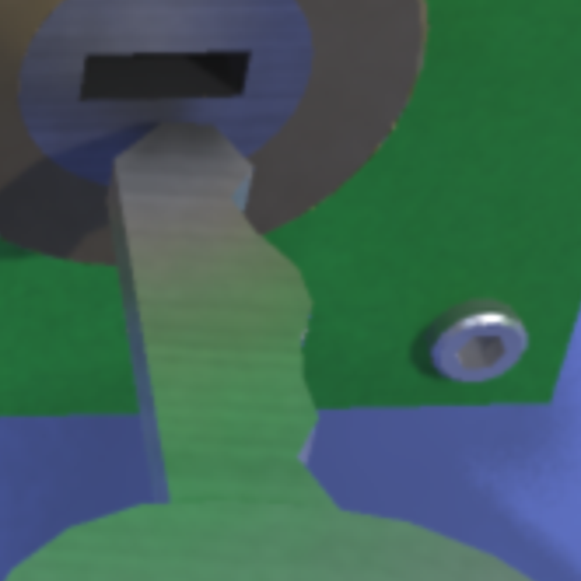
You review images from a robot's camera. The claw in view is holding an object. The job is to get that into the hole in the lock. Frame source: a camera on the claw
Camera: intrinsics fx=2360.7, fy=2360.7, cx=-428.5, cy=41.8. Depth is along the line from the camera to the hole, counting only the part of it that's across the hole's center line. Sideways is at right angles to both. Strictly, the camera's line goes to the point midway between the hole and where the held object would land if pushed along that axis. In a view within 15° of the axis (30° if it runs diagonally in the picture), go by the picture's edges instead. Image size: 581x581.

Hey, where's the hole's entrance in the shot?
(164, 75)
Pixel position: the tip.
(184, 143)
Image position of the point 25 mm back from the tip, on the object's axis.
(269, 559)
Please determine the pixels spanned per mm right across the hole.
22.7
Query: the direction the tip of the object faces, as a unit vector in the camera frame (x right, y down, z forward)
[0.08, -0.58, 0.81]
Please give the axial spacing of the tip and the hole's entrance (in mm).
1 mm
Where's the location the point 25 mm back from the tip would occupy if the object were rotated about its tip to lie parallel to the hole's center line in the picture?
(339, 565)
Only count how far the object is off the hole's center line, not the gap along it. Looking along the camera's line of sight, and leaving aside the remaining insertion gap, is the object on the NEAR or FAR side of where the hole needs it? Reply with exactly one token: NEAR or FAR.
FAR
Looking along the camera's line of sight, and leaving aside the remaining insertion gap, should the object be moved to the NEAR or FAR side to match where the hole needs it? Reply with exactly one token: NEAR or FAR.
NEAR
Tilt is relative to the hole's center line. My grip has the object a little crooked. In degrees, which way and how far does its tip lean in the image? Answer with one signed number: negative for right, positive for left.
-5°
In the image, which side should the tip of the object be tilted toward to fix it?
Left
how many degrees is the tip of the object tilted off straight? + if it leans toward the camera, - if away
-3°
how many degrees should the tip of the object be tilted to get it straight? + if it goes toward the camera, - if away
+3°
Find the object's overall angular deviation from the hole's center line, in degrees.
6°
